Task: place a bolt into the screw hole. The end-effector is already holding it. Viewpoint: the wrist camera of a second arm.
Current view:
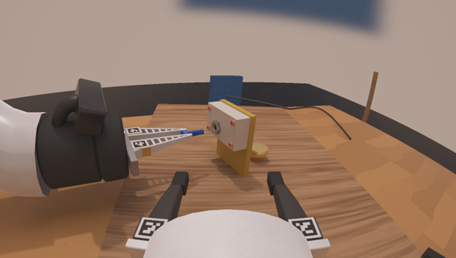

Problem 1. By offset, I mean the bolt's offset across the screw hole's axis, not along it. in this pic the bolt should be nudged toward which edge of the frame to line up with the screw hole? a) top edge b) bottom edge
a
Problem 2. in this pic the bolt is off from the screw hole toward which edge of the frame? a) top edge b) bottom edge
b
